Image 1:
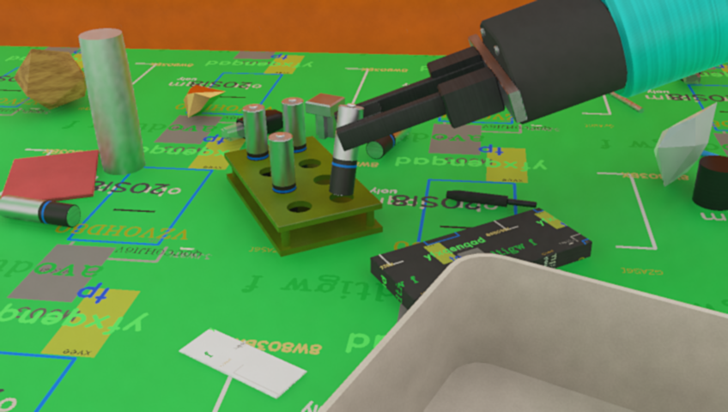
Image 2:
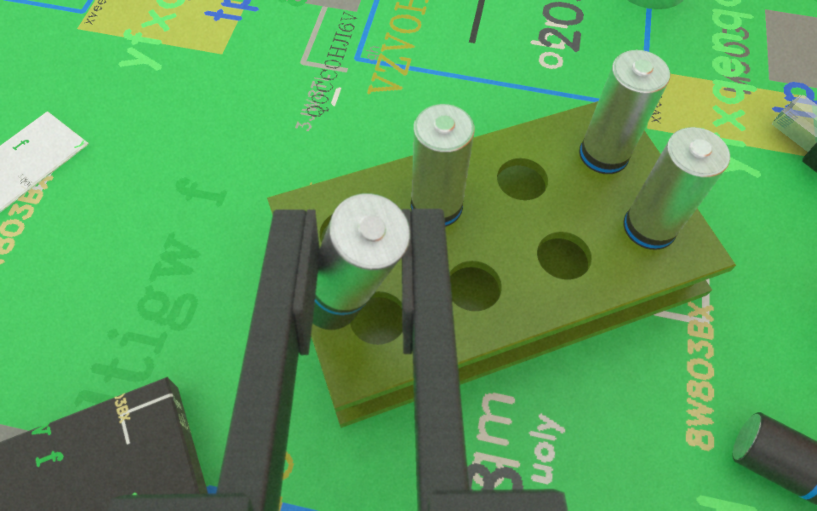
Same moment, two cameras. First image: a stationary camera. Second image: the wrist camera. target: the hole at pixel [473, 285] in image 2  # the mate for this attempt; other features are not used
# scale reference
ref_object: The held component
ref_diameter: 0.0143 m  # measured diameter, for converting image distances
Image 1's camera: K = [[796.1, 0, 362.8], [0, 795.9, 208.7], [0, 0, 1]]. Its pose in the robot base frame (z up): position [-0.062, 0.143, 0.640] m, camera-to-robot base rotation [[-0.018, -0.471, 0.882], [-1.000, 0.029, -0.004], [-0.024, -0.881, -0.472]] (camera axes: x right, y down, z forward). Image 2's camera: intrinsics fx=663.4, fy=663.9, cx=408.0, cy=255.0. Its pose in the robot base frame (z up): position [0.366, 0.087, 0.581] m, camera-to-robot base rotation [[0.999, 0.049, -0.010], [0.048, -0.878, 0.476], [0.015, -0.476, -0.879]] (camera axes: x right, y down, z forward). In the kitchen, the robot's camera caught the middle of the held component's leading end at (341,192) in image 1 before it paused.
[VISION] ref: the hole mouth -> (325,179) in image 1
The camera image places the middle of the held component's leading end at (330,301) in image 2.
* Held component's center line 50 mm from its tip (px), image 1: (351,106)
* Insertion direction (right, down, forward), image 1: [0.02, 0.88, 0.47]
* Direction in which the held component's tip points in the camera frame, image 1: [-0.12, 0.96, 0.24]
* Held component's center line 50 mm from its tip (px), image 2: (371,230)
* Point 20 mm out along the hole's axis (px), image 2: (482,248)
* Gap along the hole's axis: 8.7 mm
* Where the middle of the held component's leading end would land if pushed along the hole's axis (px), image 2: (333,315)
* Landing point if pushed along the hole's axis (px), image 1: (341,206)
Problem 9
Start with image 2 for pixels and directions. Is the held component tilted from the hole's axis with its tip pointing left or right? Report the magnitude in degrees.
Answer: Left, 14°
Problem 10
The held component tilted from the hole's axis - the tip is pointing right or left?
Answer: Left
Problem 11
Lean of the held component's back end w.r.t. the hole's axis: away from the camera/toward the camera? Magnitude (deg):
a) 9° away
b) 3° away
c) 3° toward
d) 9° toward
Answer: d
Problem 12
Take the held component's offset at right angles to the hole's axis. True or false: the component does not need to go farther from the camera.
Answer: False
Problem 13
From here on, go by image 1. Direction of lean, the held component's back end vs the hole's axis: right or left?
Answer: Right
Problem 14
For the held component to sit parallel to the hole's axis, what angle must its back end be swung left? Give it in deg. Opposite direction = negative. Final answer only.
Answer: 9
